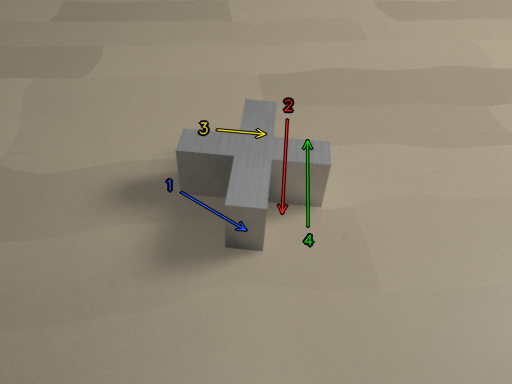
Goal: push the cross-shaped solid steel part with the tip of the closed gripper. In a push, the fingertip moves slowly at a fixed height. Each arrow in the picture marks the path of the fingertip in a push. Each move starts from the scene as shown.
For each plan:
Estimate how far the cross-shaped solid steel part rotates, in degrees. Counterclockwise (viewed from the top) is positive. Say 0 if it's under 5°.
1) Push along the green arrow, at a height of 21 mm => 45
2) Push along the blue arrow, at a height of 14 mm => 20
